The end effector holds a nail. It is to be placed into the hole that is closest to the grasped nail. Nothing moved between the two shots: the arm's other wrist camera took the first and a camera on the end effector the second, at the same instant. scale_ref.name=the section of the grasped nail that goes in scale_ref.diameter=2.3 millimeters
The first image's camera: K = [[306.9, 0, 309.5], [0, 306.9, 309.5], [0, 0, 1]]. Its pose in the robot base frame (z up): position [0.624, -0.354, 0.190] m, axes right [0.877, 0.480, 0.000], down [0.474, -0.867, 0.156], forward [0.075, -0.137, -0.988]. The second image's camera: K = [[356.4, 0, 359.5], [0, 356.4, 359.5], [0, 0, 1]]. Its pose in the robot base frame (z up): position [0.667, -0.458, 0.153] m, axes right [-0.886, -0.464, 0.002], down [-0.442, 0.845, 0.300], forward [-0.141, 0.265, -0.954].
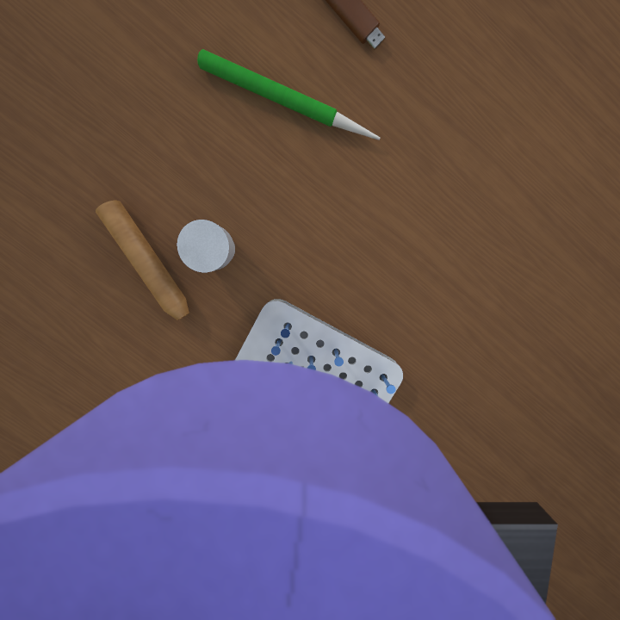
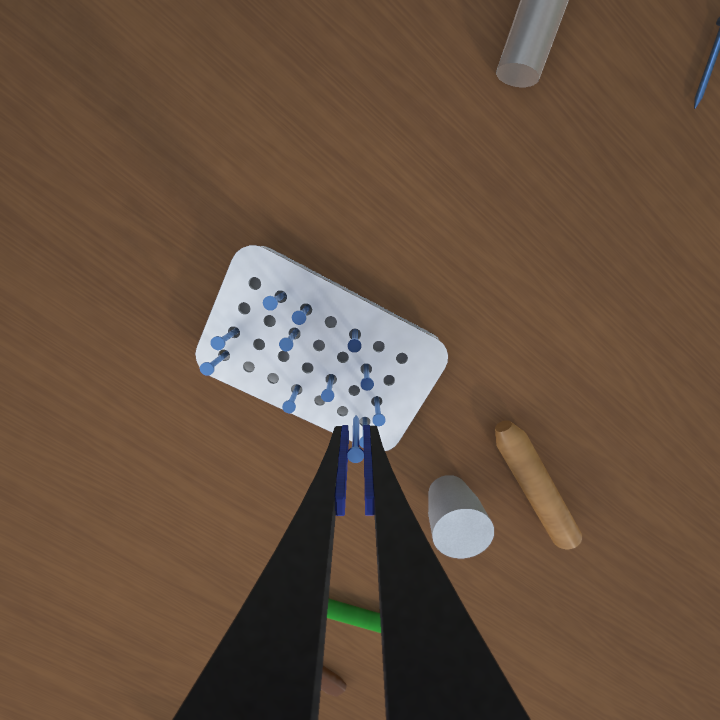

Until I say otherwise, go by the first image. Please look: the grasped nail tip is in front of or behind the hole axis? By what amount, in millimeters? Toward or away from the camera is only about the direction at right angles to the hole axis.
in front, 0.6 mm

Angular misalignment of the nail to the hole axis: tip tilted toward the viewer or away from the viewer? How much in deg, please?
Can't tell exactly from this view: probably between 27 deg toward and 6 deg away. A closer look or another angle would help.

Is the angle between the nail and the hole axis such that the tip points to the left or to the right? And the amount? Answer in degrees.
Hard to tell from this view: somewhere between 6 deg left and 25 deg right. I'd look again from closer, or from another side.
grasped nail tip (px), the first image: (291, 361)
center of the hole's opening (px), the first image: (295, 350)
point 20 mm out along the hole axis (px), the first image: (293, 361)
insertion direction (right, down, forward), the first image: [0.00, -0.16, 0.99]
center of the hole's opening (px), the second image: (354, 390)
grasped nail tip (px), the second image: (356, 415)
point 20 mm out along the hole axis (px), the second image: (353, 410)
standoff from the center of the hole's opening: 22.2 mm
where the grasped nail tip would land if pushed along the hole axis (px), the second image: (356, 392)
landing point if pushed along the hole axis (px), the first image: (293, 349)
